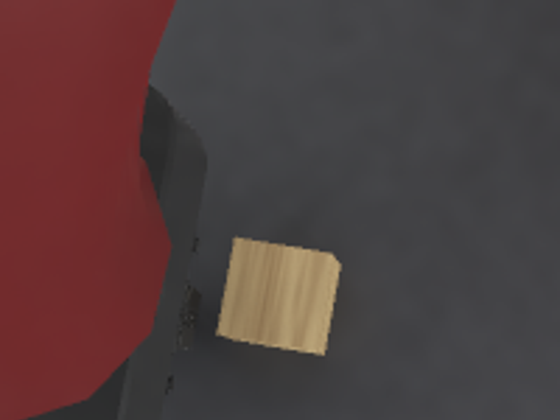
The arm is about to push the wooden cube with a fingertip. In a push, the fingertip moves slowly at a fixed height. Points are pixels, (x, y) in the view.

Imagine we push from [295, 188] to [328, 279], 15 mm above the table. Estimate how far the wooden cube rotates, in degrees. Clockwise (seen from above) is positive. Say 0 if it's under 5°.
23
